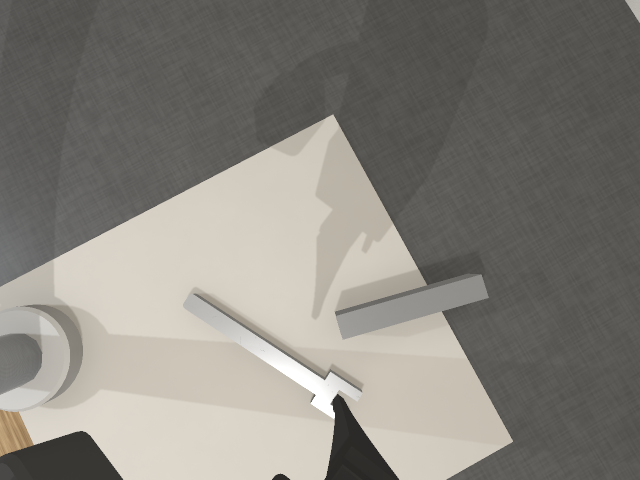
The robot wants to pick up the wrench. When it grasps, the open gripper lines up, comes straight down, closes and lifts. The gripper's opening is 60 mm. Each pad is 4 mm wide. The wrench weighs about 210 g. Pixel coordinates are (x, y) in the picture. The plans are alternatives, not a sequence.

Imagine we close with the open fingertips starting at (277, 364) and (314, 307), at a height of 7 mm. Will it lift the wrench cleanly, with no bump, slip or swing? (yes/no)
no

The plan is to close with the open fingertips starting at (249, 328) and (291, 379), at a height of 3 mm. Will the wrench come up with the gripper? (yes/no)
no

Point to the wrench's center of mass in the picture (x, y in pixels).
(277, 357)

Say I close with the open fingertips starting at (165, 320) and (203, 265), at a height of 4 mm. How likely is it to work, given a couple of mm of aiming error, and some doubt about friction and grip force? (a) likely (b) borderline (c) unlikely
c

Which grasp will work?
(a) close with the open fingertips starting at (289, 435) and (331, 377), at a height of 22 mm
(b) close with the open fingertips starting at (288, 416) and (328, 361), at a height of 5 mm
(b)

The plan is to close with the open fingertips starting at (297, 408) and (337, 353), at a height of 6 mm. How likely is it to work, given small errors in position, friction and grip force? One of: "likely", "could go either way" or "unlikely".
likely
